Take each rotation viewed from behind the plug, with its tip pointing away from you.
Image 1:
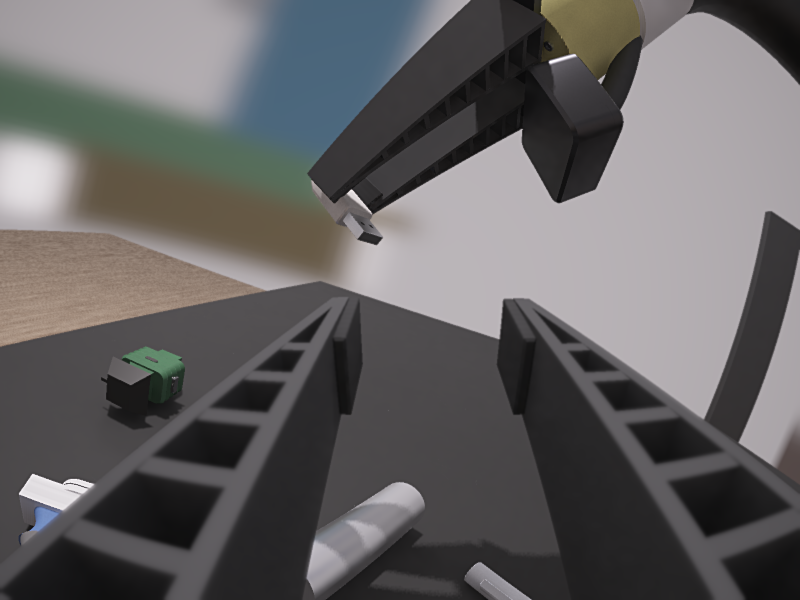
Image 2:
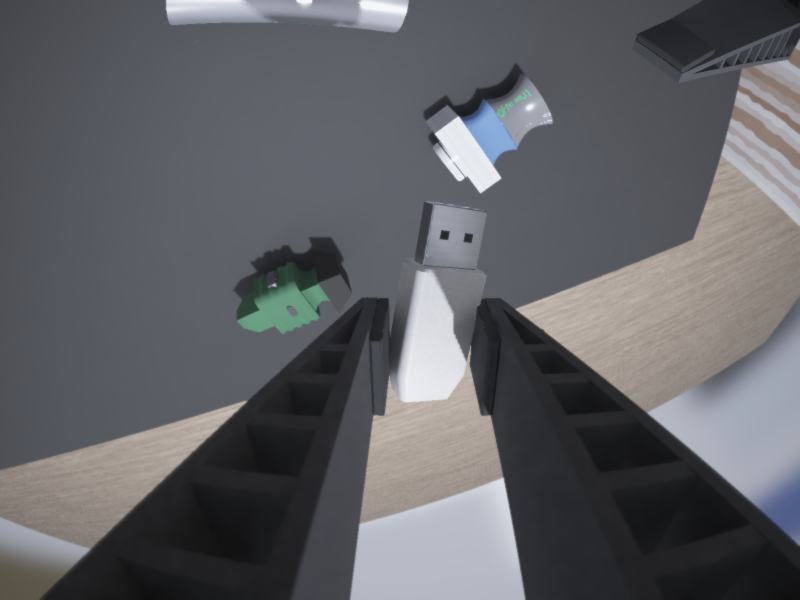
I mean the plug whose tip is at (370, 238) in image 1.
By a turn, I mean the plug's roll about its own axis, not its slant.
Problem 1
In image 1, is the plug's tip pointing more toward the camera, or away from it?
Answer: Toward
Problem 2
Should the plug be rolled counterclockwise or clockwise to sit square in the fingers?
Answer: Counterclockwise
